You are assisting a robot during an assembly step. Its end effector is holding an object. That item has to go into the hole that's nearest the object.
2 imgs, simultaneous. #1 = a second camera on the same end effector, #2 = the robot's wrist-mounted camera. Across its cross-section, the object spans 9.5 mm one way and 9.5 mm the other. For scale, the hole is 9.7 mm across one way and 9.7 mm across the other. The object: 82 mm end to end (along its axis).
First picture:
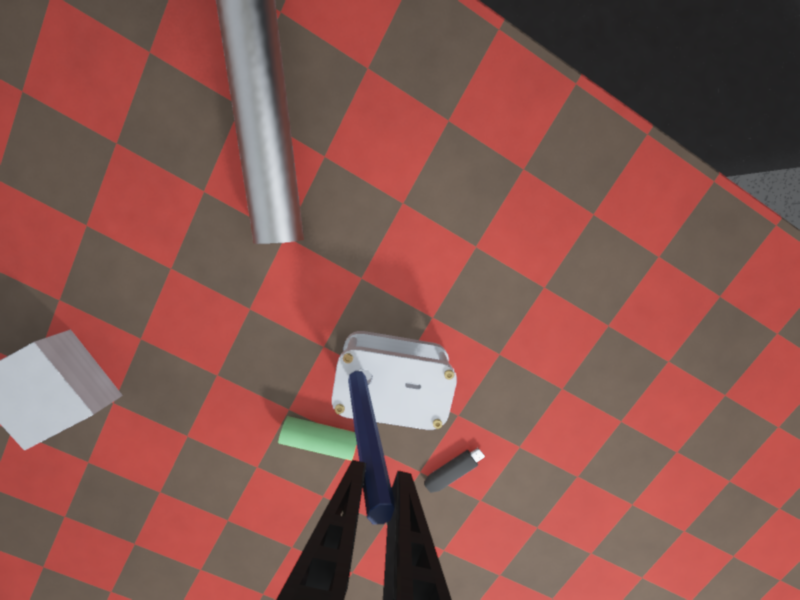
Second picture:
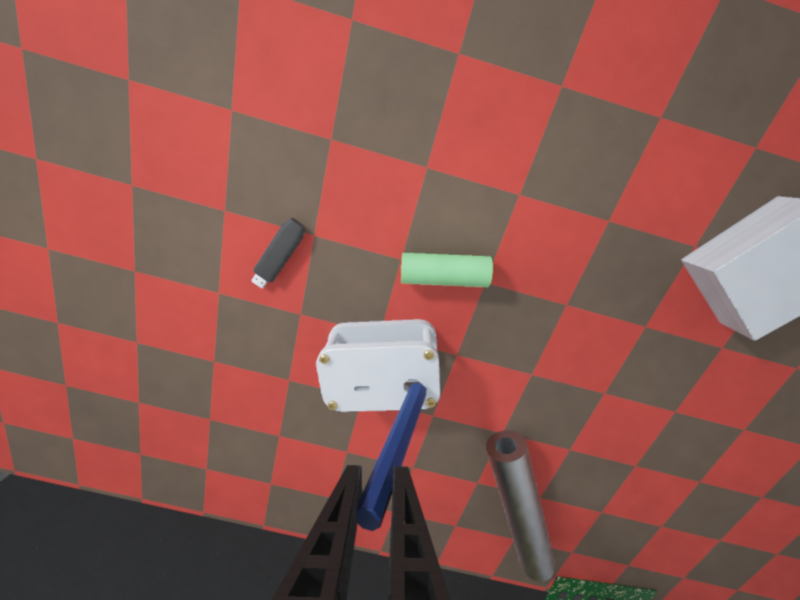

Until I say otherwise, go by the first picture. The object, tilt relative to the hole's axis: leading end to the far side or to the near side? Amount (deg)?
5° to the near side
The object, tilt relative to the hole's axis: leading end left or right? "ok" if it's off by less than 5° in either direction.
Left
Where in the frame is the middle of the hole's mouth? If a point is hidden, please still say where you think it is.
(362, 377)
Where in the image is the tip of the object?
(356, 377)
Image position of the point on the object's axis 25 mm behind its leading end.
(362, 406)
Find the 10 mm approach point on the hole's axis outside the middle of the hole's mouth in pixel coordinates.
(361, 386)
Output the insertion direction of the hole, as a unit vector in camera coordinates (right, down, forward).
[-0.03, -0.23, 0.97]
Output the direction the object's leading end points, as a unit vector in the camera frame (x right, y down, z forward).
[-0.22, -0.35, 0.91]
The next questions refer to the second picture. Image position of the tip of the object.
(418, 390)
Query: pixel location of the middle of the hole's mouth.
(412, 387)
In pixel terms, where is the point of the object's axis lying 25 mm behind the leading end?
(407, 417)
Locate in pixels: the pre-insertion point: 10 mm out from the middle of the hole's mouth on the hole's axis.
(412, 398)
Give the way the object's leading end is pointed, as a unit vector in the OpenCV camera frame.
[0.26, -0.29, 0.92]
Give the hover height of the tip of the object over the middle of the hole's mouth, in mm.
2
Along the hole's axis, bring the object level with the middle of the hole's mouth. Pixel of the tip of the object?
(418, 387)
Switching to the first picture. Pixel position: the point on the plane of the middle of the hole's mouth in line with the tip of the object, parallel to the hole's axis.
(357, 376)
